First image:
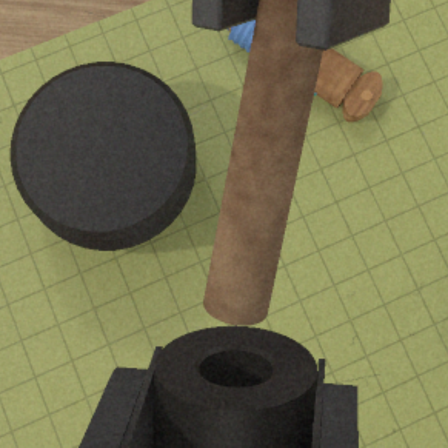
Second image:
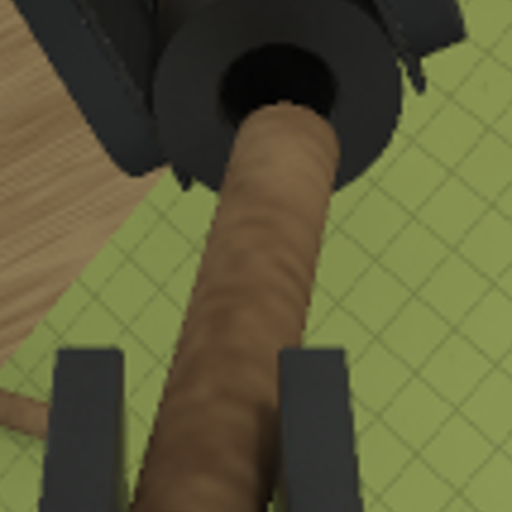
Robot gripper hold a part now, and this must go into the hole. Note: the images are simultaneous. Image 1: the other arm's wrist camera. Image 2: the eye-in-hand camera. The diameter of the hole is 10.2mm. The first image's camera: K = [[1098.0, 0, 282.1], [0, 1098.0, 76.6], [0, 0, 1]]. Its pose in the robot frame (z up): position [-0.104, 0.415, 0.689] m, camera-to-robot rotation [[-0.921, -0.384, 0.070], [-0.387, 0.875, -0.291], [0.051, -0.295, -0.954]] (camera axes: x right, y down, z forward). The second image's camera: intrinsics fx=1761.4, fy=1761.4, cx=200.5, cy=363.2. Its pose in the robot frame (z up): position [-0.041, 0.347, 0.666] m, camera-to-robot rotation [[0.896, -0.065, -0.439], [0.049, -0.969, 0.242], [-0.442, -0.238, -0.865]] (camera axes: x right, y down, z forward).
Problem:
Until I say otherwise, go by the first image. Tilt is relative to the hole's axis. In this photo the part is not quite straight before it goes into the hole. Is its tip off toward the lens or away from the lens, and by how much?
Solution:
Away from the lens, 5°
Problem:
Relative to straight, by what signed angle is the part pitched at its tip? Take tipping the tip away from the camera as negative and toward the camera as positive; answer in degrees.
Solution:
-5°
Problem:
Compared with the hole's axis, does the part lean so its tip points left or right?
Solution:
Left
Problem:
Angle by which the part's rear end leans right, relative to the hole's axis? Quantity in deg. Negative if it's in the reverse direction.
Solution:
8
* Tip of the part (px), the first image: (235, 306)
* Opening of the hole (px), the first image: (236, 365)
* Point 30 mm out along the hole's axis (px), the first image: (244, 158)
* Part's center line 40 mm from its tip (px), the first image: (290, 29)
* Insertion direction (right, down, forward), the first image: [-0.05, 0.96, 0.27]
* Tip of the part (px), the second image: (286, 149)
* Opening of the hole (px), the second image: (277, 99)
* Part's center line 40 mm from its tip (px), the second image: (213, 450)
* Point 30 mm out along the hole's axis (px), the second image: (291, 295)
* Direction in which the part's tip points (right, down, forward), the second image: [0.16, -0.60, 0.78]
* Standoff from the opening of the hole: 8.7 mm
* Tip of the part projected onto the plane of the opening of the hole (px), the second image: (283, 99)
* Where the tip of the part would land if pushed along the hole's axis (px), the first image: (233, 364)
